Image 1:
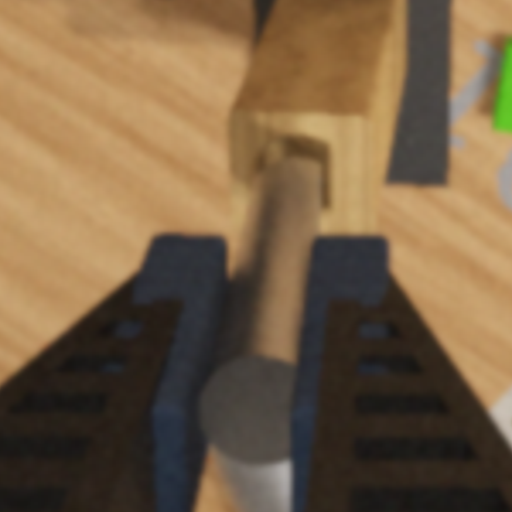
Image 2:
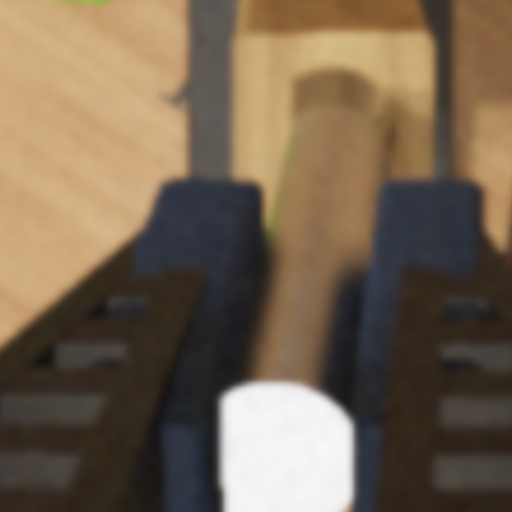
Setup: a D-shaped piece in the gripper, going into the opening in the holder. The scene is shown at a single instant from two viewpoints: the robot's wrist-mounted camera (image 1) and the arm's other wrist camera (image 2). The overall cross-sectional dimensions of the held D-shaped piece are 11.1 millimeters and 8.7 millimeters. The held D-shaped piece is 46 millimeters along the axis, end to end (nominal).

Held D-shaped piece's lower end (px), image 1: (295, 200)
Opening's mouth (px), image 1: (300, 177)
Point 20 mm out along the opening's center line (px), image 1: (272, 271)
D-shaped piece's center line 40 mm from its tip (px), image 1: (267, 374)
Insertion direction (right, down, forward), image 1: [0.09, -0.38, 0.92]
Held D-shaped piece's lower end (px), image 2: (330, 163)
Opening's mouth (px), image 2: (334, 130)
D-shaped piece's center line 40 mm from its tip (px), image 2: (284, 408)
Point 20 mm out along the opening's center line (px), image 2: (339, 191)
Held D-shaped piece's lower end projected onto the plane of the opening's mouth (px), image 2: (328, 143)
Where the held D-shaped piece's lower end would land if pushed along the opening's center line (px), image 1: (304, 169)
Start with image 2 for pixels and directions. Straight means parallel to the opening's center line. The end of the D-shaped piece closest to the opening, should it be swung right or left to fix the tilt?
It should be swung left.
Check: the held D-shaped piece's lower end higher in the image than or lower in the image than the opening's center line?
Lower
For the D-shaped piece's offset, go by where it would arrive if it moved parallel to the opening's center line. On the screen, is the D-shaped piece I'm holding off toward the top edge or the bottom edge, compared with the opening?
bottom
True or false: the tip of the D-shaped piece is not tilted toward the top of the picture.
False
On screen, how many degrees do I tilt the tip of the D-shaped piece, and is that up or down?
9°, down
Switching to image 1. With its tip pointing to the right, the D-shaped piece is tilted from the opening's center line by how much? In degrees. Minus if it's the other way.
-3
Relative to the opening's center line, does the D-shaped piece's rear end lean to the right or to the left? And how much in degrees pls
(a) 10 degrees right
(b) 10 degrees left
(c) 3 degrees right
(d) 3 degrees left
c
